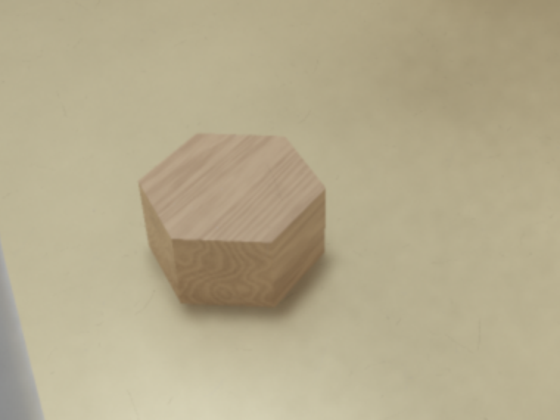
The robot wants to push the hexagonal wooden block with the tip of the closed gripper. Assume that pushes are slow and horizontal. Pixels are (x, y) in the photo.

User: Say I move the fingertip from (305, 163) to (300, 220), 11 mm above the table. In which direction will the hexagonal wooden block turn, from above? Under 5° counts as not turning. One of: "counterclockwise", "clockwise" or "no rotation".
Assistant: clockwise

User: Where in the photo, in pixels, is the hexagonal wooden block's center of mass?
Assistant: (234, 217)
